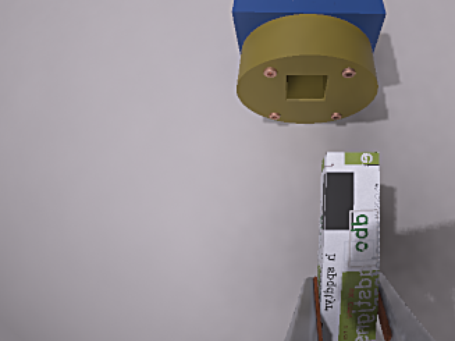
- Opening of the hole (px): (306, 88)
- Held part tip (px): (347, 157)
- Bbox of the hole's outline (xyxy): [286, 75, 328, 100]
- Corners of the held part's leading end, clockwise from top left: (326, 152), (378, 151), (365, 162), (321, 162)
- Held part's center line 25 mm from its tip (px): (347, 215)
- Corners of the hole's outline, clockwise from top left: (286, 75), (328, 76), (323, 100), (287, 99)
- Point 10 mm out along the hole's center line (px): (306, 105)

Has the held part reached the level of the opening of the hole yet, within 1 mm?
No
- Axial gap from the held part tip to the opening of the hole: 0.0463 m
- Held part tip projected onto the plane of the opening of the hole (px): (340, 68)
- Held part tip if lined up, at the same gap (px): (307, 170)

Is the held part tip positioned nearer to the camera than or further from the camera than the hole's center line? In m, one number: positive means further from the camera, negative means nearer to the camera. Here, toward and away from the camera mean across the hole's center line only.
-0.0189

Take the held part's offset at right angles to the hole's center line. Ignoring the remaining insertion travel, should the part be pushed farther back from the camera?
Yes.

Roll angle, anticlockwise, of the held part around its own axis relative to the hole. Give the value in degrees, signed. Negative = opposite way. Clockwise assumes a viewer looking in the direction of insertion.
0.5

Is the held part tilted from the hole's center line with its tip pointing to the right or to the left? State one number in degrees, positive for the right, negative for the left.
3.1

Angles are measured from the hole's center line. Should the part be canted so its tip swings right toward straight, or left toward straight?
Left

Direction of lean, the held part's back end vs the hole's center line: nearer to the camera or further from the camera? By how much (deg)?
7.5° further

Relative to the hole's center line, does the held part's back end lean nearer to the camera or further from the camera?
Further

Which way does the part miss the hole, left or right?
right

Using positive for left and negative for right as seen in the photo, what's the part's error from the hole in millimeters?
-18.3 mm

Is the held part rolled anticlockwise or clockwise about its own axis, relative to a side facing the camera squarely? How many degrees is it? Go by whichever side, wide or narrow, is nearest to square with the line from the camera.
9.0° clockwise
